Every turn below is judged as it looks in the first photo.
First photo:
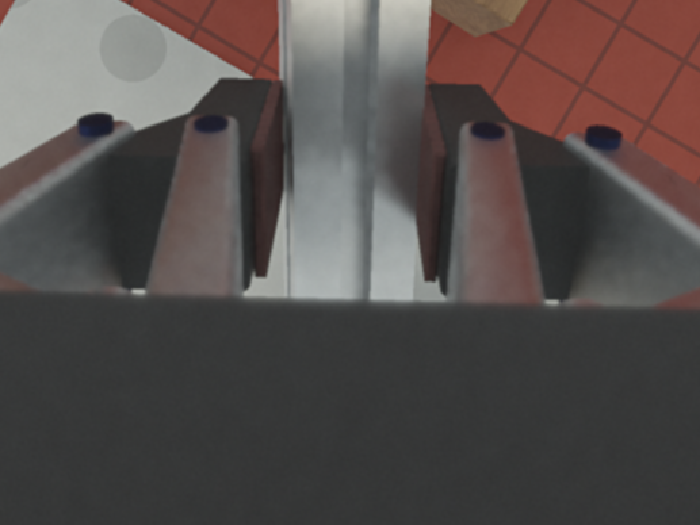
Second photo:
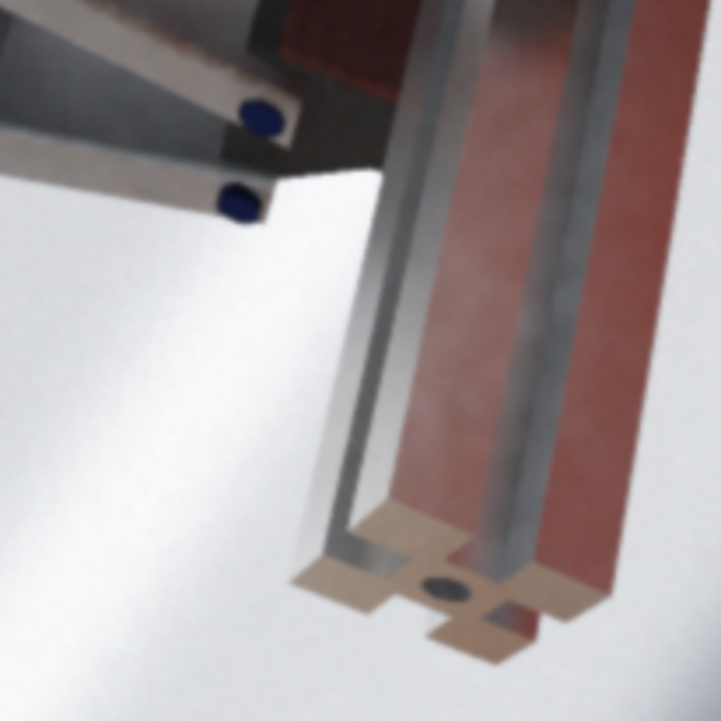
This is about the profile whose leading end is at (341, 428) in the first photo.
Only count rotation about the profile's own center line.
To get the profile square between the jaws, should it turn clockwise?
Yes

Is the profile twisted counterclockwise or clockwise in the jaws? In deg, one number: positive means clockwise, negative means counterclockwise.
-12
